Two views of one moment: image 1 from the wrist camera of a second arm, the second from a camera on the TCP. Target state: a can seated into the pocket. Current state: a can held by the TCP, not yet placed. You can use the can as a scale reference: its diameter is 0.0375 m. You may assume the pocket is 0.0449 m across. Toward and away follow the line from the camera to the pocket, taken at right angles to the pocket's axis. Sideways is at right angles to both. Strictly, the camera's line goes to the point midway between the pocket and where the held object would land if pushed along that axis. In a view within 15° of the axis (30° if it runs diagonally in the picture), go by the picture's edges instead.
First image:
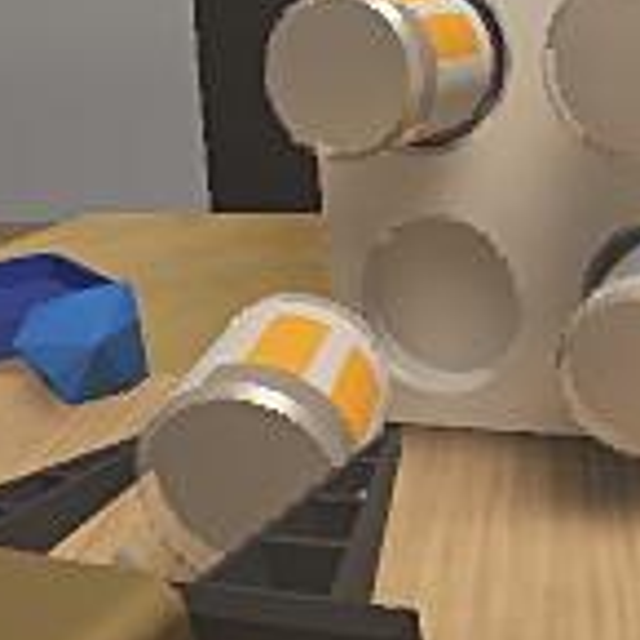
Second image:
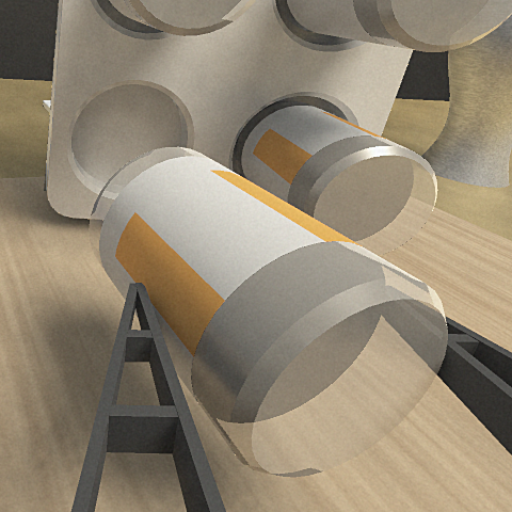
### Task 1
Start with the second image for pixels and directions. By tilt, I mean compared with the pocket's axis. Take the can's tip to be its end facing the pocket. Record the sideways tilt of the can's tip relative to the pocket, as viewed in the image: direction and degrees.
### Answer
Left, 15°
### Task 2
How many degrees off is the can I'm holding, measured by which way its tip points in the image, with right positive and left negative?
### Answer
-15°
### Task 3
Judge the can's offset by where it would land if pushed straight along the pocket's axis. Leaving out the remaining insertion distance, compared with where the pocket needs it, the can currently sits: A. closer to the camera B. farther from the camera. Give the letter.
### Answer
A
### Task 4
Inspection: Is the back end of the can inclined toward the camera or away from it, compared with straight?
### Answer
The back end is inclined 9° away from the camera.
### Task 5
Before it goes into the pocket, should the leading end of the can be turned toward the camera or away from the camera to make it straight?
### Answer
away
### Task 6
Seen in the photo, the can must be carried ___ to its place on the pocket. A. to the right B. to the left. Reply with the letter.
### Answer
A
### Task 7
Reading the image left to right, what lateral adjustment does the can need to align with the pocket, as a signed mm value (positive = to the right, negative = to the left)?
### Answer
+3 mm
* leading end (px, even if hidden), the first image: (304, 377)
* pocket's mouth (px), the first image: (434, 305)
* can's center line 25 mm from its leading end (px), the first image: (279, 422)
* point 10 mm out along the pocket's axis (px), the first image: (420, 316)
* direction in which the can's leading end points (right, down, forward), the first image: [-0.02, -0.17, 0.98]
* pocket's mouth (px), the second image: (129, 143)
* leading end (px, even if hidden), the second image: (154, 213)
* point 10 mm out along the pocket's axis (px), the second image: (134, 152)
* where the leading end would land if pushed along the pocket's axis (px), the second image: (118, 137)
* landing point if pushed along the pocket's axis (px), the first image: (417, 295)
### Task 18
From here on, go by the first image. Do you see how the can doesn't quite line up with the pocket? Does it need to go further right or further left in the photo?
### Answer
It needs to go further right.
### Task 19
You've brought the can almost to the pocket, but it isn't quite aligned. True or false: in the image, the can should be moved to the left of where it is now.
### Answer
False
